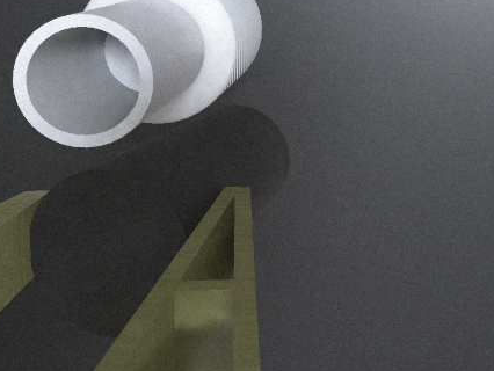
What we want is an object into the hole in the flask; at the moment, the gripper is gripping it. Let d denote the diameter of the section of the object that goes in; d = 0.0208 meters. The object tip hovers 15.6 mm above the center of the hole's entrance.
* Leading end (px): (238, 157)
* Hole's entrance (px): (83, 81)
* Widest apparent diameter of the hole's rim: 114 px
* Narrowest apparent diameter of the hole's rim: 108 px
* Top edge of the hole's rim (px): (81, 26)
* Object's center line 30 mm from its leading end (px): (145, 226)
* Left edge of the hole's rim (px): (26, 82)
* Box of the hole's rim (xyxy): [26, 27, 140, 134]
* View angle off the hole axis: 25 degrees
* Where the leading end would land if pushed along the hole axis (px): (254, 133)
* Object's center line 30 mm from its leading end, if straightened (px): (192, 224)

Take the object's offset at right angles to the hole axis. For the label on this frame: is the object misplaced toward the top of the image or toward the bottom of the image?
Bottom

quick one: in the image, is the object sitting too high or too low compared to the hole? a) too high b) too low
b

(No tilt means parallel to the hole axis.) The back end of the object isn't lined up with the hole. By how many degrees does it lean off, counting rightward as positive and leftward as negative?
-13°

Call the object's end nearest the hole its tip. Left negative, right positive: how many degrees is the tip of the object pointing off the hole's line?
13°
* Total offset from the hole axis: 35 mm
